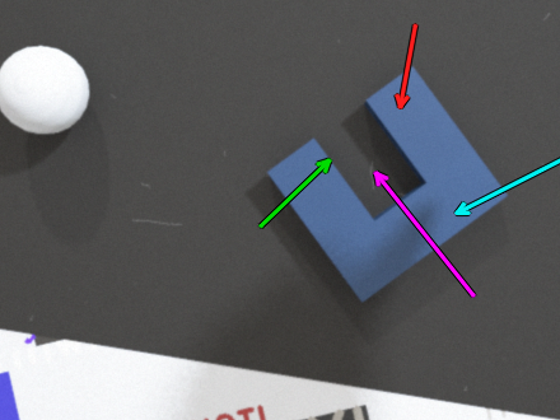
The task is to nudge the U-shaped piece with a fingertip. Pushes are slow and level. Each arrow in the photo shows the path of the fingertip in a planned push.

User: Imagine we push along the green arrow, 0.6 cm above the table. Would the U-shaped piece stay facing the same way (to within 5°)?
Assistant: No
